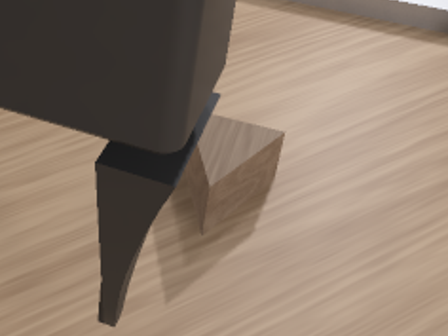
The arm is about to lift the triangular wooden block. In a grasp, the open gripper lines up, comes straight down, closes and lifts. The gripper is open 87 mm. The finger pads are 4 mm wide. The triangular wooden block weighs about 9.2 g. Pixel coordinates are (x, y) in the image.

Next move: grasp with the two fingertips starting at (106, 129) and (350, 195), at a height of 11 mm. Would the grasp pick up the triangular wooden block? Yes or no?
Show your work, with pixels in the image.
Way in: clear.
The fingers overlap it by 11 mm from their tips.
Width at the pads: 26 mm
Once gripped, the pads press on it about 25° from head-on.
Weight: about 9.2 g
Center of mass: (223, 164), 2 mm horizontally from the middle of where it's gripped
The pads can hold that.
Answer: Yes
